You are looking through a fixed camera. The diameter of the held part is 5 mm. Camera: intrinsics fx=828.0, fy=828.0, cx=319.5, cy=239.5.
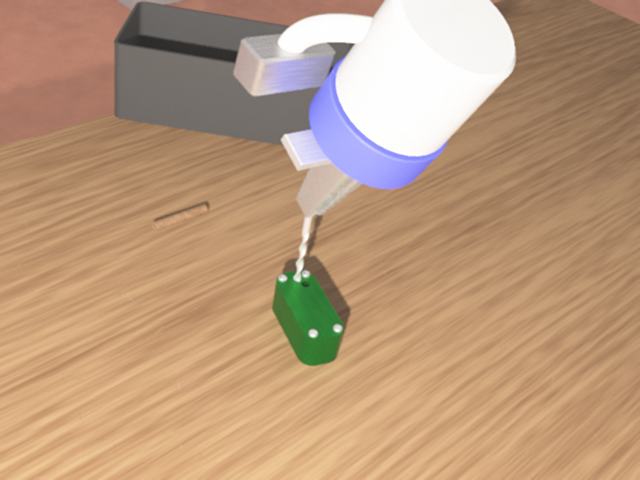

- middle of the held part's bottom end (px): [296, 280]
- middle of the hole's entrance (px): [305, 284]
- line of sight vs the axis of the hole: 48.5 degrees
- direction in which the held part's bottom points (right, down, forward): [-0.16, 0.82, 0.54]
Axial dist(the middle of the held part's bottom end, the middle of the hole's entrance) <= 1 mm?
yes
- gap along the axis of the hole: 0 mm
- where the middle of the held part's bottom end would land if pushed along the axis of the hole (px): [296, 280]
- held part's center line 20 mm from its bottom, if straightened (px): [300, 257]
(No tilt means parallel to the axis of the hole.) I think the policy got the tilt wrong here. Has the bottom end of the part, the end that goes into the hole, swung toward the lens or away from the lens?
toward
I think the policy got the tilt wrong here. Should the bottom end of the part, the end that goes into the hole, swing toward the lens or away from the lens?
away
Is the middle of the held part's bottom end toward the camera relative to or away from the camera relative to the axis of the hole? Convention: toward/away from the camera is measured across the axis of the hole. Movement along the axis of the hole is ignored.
away
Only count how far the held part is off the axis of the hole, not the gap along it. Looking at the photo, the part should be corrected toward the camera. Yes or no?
Yes
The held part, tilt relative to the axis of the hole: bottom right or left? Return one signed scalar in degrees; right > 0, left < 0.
-0.2
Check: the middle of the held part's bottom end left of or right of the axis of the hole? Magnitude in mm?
left, 6 mm
